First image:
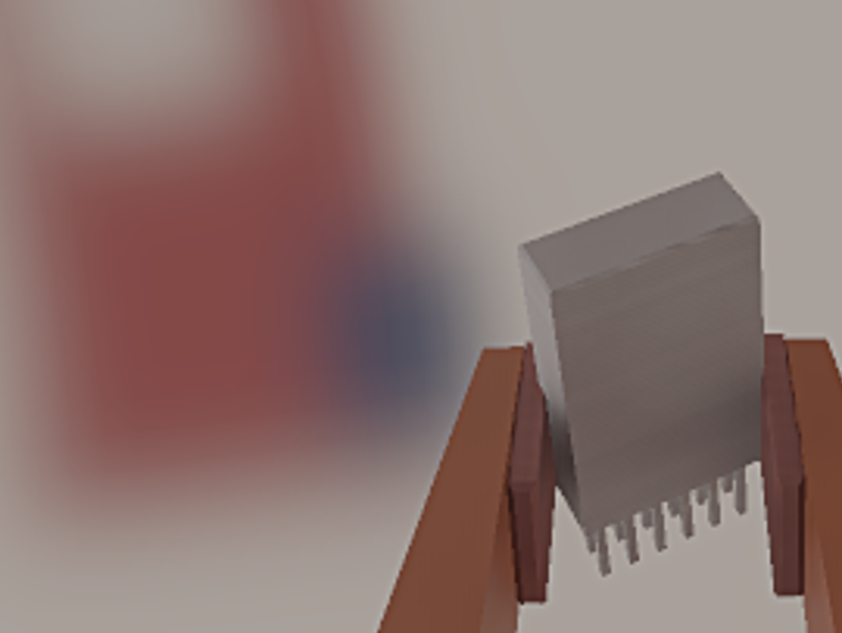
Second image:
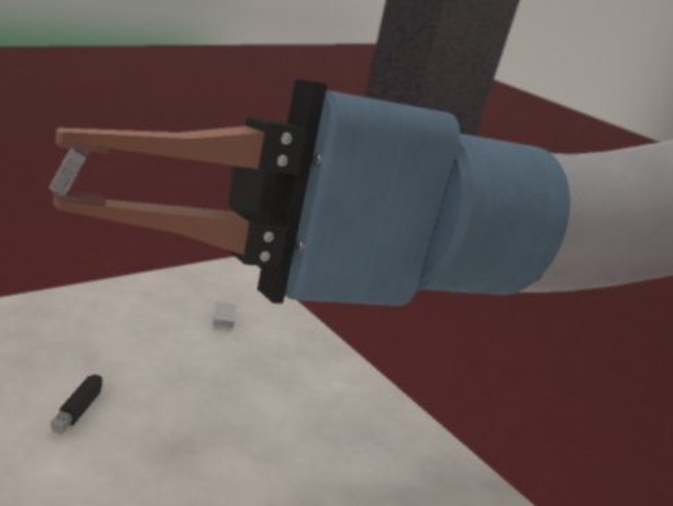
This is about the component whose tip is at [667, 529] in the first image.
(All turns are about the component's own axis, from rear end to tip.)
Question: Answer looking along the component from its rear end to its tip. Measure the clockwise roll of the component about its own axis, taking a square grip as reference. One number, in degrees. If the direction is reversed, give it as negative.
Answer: -25
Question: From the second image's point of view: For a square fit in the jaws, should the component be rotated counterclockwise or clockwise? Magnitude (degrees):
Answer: counterclockwise, 25 degrees
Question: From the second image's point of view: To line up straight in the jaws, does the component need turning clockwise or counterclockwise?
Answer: counterclockwise
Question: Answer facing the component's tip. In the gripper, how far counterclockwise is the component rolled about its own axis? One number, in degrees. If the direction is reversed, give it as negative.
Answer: -25
